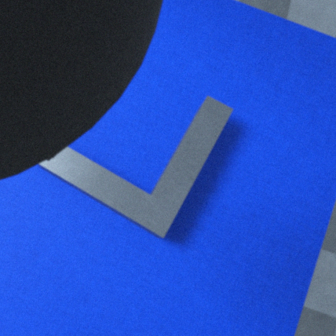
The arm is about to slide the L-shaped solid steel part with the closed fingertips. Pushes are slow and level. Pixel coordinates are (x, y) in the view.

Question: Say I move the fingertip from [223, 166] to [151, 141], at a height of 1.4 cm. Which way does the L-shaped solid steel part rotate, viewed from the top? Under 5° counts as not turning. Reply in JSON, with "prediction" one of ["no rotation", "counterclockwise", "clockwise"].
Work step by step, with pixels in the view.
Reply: In the view, it goes mostly left.
The center of mass is at [143, 173].
The push's line passes above the center of mass.
Pushing left, above the center of mass, turns it counterclockwise.
Answer: {"prediction": "counterclockwise"}
